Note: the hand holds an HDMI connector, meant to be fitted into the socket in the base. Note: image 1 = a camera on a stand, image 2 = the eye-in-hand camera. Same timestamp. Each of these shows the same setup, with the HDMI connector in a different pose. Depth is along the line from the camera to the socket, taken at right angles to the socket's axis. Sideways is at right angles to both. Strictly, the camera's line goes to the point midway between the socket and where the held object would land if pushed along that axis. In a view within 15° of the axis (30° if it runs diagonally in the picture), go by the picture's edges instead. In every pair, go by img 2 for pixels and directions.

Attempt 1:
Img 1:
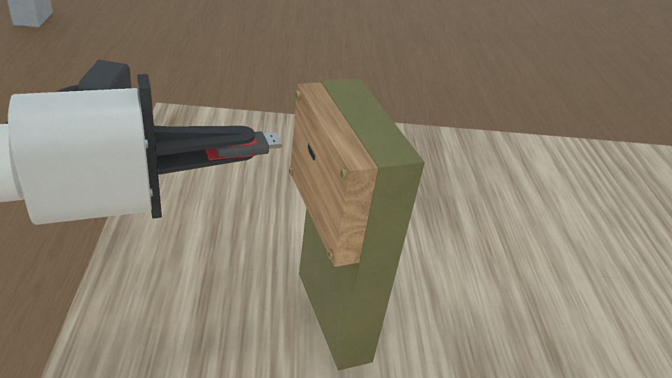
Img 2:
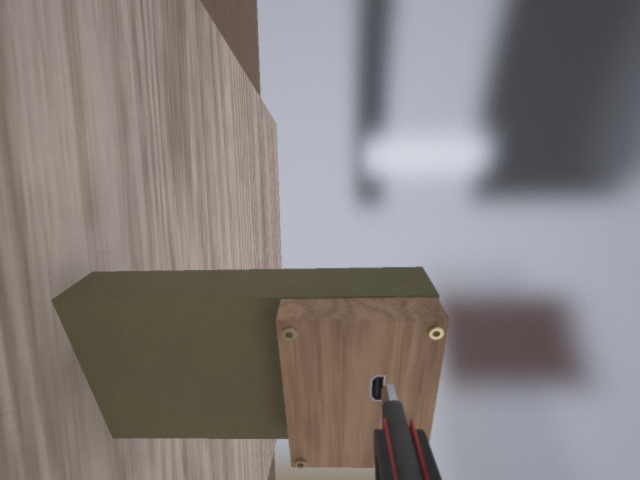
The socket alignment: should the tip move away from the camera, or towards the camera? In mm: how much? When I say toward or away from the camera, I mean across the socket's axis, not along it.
15 mm away

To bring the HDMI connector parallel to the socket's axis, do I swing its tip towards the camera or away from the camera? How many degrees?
1 deg away

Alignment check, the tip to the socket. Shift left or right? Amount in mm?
3 mm left

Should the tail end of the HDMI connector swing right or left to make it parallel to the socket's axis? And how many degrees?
0 deg

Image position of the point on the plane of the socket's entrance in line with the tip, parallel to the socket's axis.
x=380, y=363

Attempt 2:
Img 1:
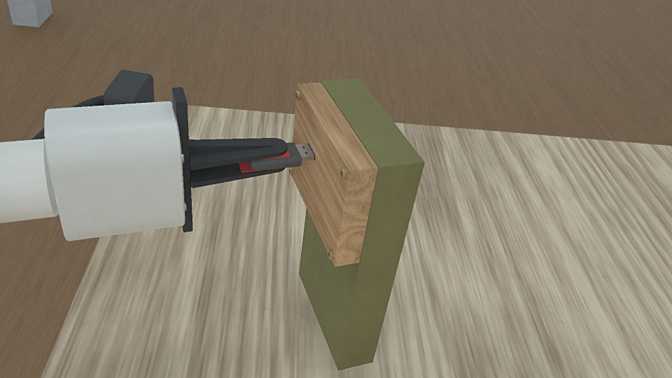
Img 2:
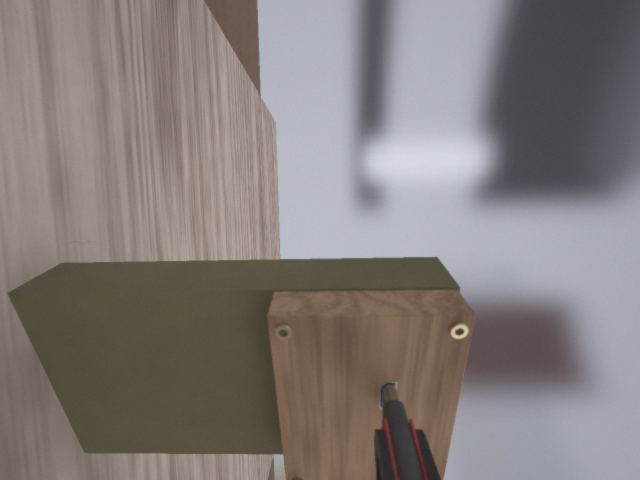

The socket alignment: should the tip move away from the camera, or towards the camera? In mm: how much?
0 mm

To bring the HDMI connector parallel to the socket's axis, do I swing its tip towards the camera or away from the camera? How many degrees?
0 deg

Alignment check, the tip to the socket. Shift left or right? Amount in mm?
0 mm

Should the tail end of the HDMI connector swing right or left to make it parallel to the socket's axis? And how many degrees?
0 deg

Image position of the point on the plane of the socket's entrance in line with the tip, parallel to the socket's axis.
x=387, y=397

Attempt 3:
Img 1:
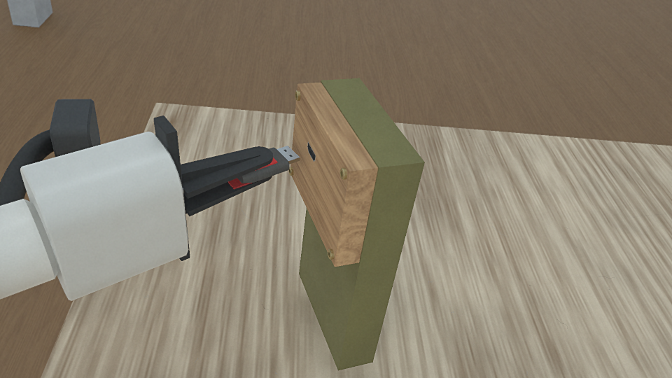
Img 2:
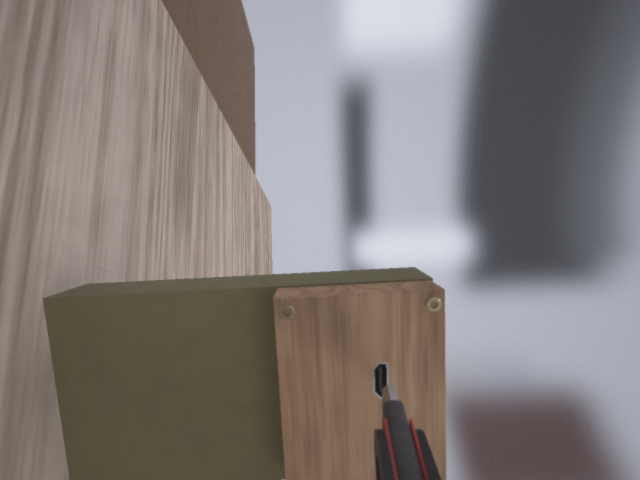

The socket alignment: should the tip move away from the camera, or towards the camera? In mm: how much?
0 mm

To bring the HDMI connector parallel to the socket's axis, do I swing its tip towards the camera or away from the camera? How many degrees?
15 deg away

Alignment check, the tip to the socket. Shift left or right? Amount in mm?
0 mm

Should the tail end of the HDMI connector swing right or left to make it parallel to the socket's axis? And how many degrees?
7 deg right

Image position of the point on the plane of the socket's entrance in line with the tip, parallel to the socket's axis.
x=381, y=380

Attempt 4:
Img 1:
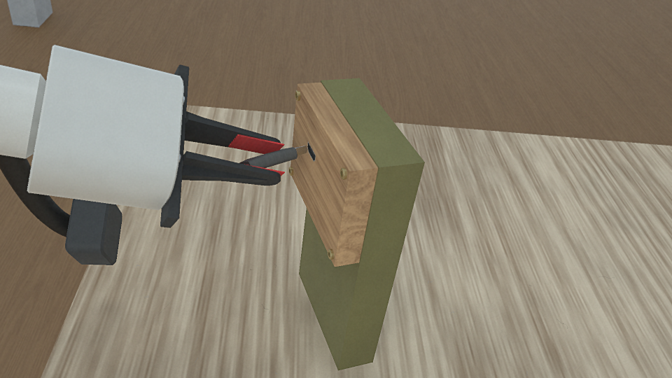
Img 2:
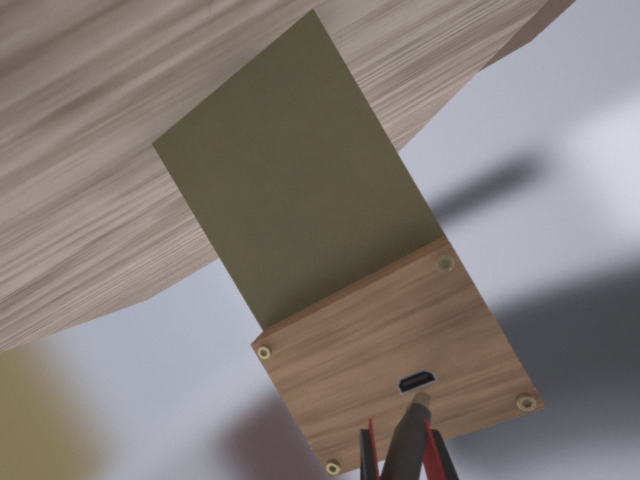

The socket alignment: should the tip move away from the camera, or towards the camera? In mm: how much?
5 mm towards

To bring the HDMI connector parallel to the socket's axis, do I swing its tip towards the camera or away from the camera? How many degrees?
7 deg away

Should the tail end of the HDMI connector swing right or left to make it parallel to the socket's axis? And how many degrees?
15 deg right

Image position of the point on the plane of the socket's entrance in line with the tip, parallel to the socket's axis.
x=415, y=391

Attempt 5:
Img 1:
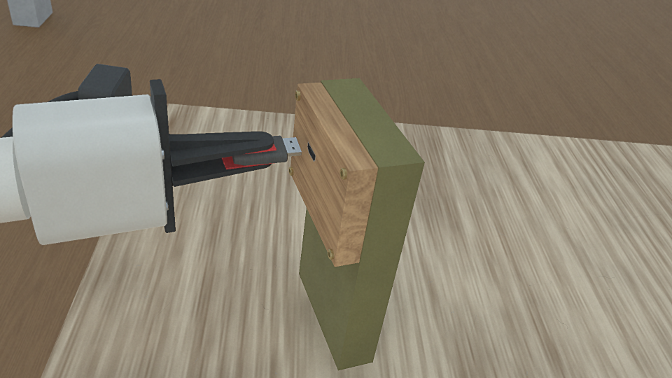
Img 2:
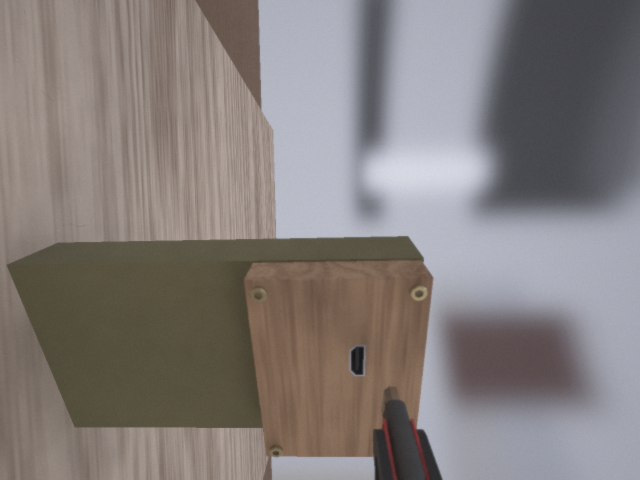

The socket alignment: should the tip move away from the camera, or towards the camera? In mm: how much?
10 mm towards

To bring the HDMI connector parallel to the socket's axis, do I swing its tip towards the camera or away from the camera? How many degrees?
3 deg towards

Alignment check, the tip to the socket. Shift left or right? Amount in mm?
9 mm left

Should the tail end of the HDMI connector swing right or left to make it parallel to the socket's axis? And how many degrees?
0 deg

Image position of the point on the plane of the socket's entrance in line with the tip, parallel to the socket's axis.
x=383, y=377

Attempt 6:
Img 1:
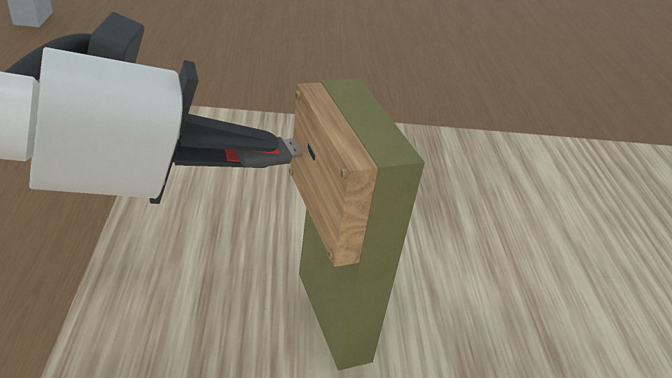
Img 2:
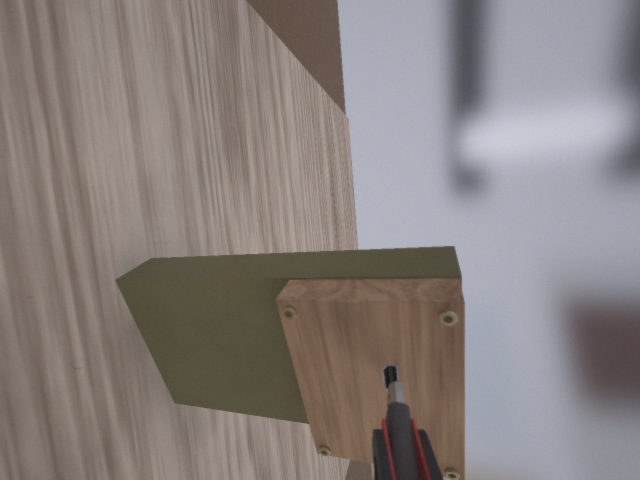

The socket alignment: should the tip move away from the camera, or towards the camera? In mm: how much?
3 mm away

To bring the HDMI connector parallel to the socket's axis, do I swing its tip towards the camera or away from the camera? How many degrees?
11 deg away

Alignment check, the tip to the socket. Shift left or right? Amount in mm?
1 mm left

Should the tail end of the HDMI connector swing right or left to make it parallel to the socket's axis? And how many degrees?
9 deg left

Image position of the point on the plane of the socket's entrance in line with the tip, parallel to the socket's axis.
x=395, y=374
